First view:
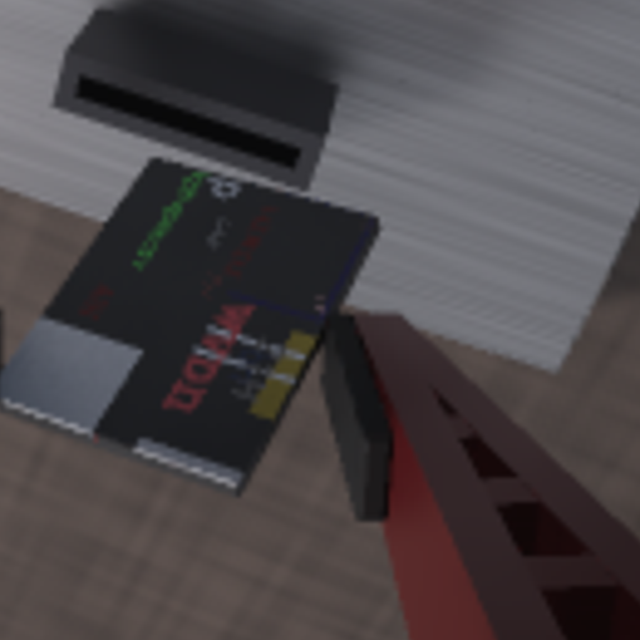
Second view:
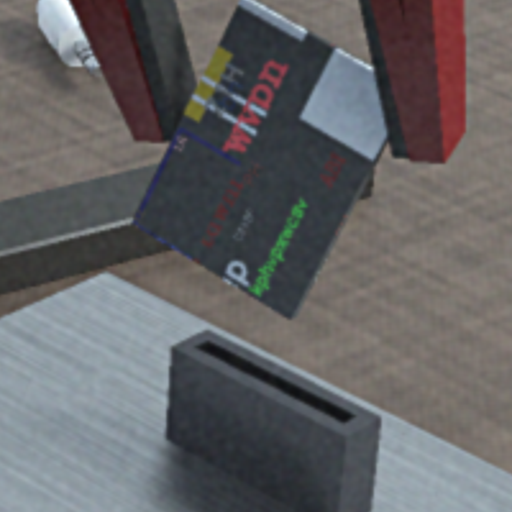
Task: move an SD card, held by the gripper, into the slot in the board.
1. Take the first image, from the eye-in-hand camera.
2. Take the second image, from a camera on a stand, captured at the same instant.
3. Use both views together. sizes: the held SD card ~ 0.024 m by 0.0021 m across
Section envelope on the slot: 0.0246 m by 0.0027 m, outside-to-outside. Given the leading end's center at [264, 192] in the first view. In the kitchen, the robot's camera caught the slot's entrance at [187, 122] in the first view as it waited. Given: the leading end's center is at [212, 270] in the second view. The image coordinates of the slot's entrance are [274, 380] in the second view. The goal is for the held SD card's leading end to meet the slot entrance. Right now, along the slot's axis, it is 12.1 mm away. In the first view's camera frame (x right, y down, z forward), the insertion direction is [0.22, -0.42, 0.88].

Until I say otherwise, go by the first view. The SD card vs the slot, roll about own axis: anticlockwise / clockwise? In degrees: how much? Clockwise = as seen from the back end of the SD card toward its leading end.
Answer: Anticlockwise, 15°
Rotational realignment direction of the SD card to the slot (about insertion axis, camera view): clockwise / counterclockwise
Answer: clockwise
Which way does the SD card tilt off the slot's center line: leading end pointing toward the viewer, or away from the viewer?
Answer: Toward
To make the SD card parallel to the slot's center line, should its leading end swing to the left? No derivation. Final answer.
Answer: Yes
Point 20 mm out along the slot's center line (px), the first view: [145, 211]
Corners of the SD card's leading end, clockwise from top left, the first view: [153, 154], [380, 215], [381, 230], [155, 169]
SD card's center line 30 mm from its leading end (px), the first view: [119, 428]
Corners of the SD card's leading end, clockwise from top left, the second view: [130, 222], [137, 221], [295, 318], [290, 321]
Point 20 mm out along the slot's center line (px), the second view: [286, 237]
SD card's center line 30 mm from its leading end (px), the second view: [320, 56]
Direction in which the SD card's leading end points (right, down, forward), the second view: [-0.43, 0.86, 0.26]
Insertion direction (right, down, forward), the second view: [-0.06, 0.90, 0.44]
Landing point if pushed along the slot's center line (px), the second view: [206, 355]
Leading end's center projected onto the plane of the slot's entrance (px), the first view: [281, 138]
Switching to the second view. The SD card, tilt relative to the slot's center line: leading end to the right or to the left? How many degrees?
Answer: Left, 22°
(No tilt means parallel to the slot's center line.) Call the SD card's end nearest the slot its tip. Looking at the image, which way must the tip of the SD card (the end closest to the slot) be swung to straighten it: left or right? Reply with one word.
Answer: right
